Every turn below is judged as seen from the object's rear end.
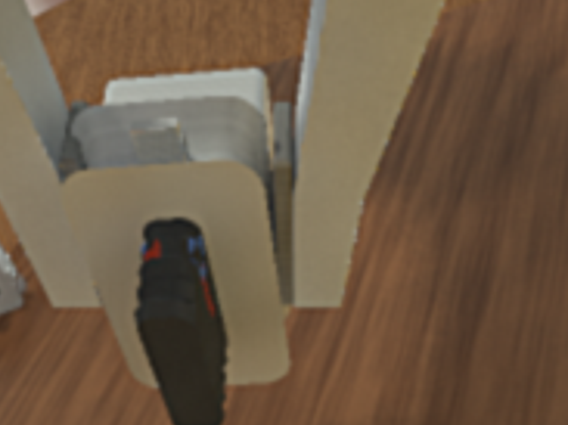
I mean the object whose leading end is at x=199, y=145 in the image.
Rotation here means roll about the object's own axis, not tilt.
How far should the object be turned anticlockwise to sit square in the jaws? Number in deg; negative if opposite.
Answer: -5
